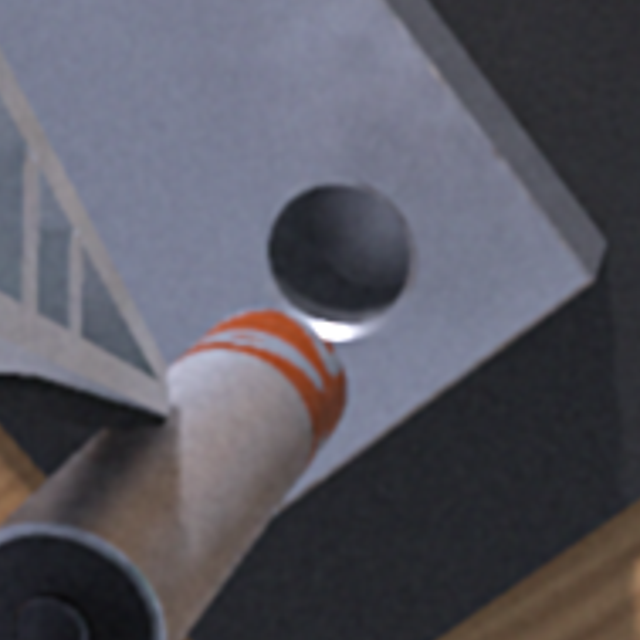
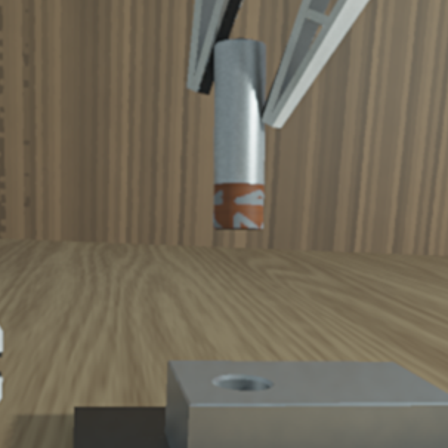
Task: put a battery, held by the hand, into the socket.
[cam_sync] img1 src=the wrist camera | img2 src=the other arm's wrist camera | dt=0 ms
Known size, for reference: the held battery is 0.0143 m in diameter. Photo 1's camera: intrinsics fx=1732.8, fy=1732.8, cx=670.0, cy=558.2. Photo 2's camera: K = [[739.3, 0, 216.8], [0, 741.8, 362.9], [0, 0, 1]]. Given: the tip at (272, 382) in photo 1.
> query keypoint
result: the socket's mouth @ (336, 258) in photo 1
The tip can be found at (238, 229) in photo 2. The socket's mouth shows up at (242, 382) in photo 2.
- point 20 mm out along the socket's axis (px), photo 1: (298, 293)
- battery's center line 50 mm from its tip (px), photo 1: (56, 624)
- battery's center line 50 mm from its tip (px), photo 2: (240, 45)
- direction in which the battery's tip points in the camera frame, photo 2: [-0.01, 0.99, 0.16]
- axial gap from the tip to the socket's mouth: 45 mm
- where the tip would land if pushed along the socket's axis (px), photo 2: (229, 383)
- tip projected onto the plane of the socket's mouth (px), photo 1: (364, 284)
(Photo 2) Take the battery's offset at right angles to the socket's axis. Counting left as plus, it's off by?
4 mm
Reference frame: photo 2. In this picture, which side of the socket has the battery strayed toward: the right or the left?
It has strayed toward the left.
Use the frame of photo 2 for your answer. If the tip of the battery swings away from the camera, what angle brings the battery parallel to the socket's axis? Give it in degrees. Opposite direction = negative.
4
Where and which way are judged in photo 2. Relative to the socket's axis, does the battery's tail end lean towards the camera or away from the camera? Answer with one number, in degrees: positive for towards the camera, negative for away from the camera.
-4
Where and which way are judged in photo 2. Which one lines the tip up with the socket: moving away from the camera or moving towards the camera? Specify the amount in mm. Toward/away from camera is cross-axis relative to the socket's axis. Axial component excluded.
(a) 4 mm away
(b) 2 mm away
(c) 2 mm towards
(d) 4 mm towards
b
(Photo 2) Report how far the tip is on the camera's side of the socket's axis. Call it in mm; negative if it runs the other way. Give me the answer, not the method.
2
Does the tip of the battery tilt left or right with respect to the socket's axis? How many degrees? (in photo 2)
right, 2°
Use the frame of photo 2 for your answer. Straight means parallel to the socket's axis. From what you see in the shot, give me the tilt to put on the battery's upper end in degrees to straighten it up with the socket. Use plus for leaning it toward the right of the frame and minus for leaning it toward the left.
2°
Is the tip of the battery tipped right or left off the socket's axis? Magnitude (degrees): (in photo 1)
right, 3°
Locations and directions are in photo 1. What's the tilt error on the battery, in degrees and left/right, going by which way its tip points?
3° right
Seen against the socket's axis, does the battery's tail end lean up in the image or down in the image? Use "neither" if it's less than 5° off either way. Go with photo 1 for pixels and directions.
neither
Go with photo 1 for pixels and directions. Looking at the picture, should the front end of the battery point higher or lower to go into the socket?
lower
